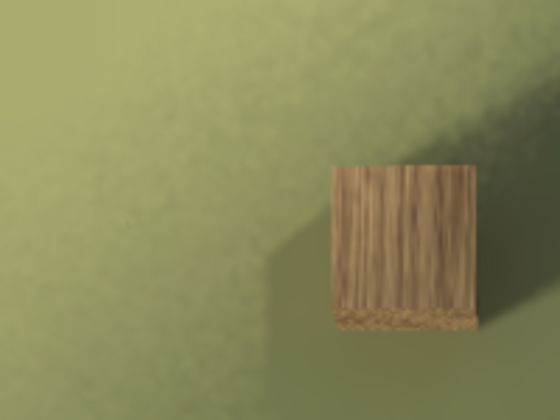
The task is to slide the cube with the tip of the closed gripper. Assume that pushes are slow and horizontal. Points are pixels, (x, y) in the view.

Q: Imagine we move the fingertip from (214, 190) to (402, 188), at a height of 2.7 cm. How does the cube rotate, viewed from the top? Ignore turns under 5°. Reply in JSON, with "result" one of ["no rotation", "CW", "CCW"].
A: {"result": "CW"}
